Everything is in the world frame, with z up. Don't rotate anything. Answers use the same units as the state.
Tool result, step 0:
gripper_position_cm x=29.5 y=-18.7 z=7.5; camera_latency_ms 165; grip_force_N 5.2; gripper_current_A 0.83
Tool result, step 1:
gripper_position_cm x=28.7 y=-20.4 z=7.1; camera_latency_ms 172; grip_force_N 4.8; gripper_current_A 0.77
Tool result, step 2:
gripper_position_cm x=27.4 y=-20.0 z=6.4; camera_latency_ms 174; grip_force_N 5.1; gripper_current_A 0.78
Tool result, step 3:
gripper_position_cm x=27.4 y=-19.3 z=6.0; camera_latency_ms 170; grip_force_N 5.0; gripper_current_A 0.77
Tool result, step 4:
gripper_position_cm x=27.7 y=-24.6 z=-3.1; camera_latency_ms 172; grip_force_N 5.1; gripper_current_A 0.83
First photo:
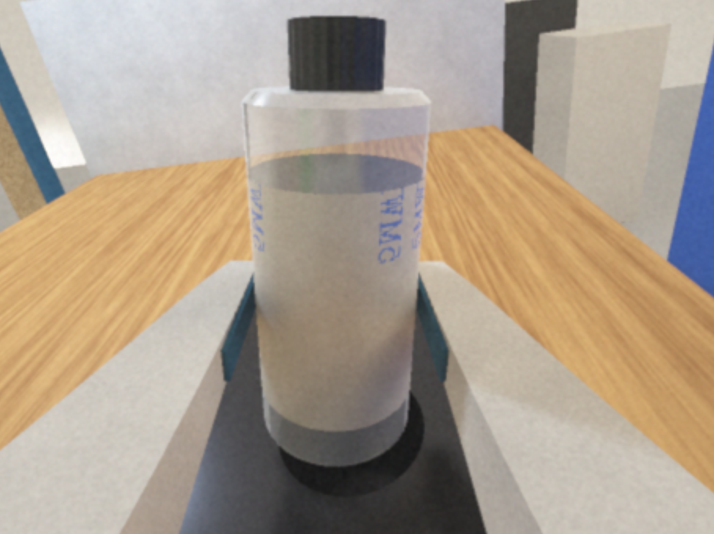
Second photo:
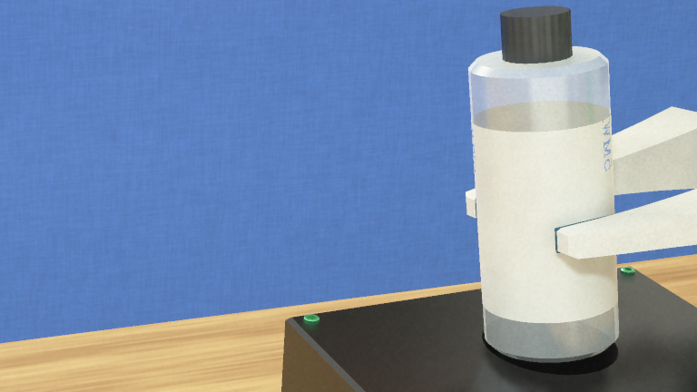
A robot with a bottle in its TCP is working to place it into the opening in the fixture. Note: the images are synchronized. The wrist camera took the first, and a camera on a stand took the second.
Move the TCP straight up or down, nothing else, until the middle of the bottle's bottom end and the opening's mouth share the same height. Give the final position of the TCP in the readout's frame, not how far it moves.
x=27.7 y=-24.6 z=-3.4
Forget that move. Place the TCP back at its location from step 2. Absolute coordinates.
x=27.4 y=-20.0 z=6.4
